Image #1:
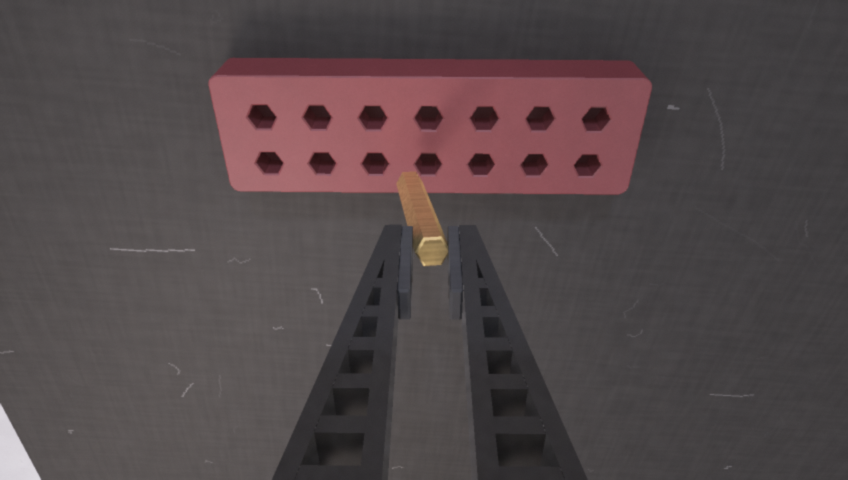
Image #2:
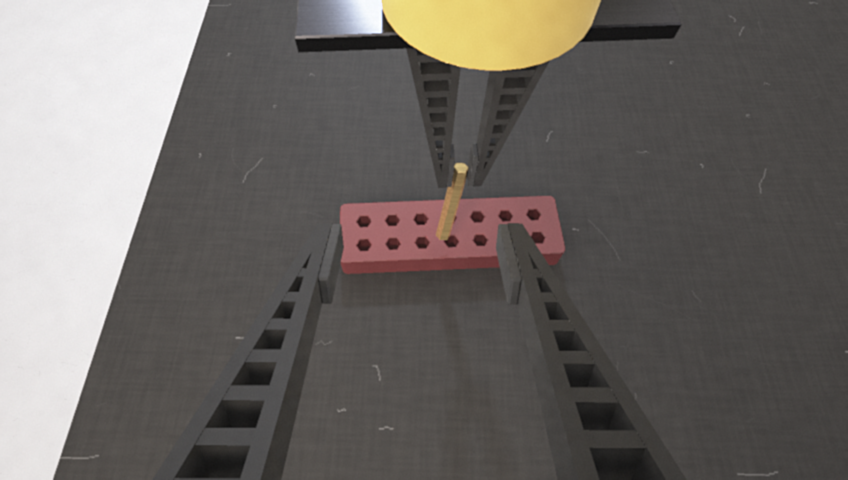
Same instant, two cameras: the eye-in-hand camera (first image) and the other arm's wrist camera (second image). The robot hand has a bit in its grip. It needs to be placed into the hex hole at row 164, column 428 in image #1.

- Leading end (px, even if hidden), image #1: (409, 182)
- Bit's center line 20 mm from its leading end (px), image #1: (417, 205)
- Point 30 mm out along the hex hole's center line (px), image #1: (427, 217)
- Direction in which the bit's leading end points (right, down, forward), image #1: [-0.13, -0.39, 0.91]
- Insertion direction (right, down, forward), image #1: [0.01, -0.57, 0.82]
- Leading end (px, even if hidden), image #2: (442, 235)
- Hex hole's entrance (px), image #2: (451, 241)
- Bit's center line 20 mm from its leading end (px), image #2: (449, 210)
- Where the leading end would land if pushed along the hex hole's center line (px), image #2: (441, 243)
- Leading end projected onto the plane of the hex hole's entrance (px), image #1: (410, 167)

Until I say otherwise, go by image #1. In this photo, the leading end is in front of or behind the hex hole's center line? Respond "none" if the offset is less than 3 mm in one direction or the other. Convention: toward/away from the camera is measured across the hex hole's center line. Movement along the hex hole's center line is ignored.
none

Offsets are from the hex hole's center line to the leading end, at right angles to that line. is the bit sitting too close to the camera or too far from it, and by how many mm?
too far from the camera, 1.3 mm

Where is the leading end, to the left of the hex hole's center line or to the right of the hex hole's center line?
Left

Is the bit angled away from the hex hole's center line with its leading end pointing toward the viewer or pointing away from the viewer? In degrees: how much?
Away, 12°

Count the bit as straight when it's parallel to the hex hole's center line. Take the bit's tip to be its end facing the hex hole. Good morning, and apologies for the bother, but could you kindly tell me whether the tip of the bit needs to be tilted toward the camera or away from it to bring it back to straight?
Toward

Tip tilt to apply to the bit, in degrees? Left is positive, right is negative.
-7°

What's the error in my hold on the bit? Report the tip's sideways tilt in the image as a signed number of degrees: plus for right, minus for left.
-7°

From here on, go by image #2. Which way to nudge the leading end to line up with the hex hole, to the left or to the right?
Right

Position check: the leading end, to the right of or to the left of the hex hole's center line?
Left

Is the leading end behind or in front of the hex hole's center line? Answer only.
In front
